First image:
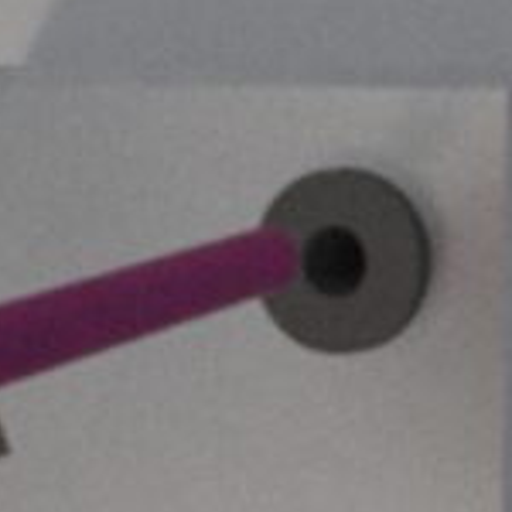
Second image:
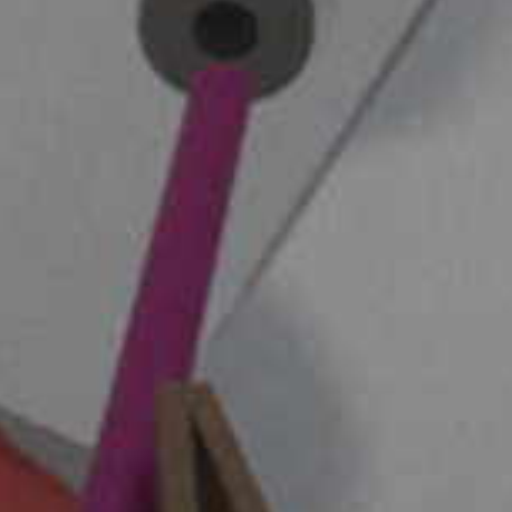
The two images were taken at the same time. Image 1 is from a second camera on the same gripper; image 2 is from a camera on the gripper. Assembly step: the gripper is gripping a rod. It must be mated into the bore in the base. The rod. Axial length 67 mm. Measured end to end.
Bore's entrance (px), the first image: x=334, y=261
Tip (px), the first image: x=270, y=258
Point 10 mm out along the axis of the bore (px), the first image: x=258, y=272
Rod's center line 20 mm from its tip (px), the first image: x=58, y=326
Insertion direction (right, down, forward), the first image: [0.35, 0.01, 0.94]
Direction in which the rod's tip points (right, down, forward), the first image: [0.42, -0.11, 0.90]
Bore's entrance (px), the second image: x=225, y=30
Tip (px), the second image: x=222, y=88
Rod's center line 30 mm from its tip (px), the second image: x=133, y=453
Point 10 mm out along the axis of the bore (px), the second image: x=221, y=116
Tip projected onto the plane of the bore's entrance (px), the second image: x=226, y=21
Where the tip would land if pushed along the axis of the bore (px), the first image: x=330, y=250

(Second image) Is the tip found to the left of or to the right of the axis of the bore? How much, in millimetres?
0.0 mm

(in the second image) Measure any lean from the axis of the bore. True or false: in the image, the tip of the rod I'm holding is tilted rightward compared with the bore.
True

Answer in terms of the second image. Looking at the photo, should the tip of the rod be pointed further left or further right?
It should be pointed further left.

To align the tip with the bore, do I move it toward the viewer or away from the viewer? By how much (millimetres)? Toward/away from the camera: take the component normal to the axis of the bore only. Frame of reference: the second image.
Away, 0.8 mm

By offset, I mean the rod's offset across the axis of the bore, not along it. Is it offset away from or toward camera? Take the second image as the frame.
Toward

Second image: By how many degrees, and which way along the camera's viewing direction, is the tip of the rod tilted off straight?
5° toward the camera

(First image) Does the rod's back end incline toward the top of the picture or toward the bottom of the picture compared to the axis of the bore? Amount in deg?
Down, 6°

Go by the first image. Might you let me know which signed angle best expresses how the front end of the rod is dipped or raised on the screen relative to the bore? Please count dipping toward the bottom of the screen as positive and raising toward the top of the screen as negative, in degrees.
-6°
